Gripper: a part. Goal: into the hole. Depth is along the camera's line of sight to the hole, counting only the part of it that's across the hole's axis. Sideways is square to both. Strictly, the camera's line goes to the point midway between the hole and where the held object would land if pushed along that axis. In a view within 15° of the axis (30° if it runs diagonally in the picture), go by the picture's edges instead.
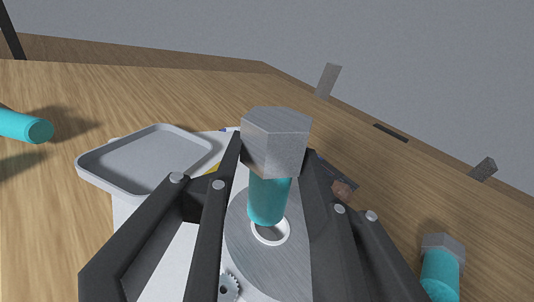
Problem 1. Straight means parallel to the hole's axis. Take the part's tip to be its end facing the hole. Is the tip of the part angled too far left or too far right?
Too far right
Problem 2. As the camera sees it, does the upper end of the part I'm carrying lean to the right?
No
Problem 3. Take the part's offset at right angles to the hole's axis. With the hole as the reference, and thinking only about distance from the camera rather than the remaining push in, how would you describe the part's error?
Closer to the camera than the target
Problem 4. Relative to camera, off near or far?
Near
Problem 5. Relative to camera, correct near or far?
Far
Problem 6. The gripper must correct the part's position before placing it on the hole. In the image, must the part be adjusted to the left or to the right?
To the right
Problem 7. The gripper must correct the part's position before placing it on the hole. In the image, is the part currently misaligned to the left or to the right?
To the left
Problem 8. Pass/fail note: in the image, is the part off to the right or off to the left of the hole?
Off to the left
